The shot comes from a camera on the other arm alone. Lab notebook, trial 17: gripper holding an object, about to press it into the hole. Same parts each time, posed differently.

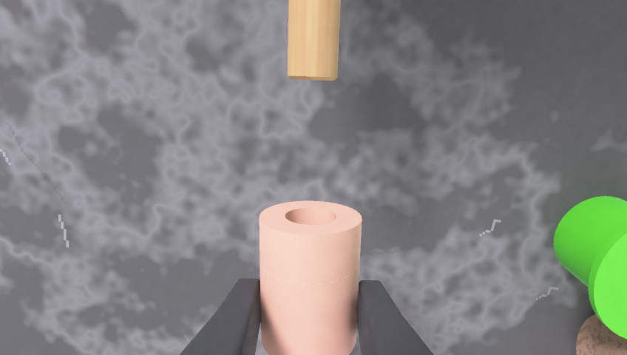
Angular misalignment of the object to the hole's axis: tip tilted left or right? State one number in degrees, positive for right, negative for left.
-1
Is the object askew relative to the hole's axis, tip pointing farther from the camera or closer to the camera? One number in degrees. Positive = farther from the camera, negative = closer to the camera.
0
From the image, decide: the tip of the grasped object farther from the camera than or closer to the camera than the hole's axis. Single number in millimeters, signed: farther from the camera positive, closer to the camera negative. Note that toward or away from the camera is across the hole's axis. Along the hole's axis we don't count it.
0.0
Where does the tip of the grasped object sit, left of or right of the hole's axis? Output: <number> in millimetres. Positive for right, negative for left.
-0.1
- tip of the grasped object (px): (312, 79)
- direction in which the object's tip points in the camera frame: [-0.03, 0.97, 0.24]
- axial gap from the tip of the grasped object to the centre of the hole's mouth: 23.3 mm

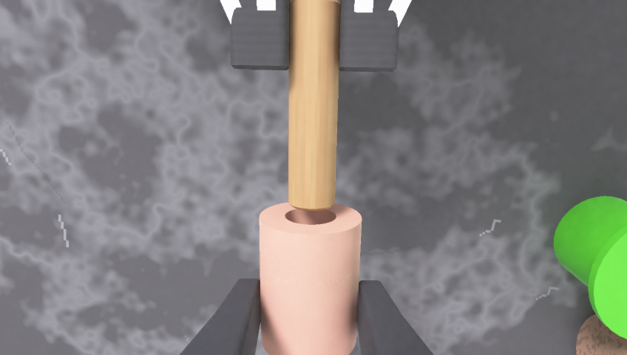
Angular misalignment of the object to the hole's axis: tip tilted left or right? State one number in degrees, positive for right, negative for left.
0
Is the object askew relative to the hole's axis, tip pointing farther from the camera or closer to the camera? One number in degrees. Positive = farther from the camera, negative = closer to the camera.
0
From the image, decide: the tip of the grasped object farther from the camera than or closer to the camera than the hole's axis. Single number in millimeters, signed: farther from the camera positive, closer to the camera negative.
-0.1
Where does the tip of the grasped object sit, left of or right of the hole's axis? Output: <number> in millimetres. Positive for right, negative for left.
0.1
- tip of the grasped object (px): (311, 204)
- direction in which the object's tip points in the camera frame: [-0.02, 0.97, 0.24]
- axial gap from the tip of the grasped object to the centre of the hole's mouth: 2.1 mm
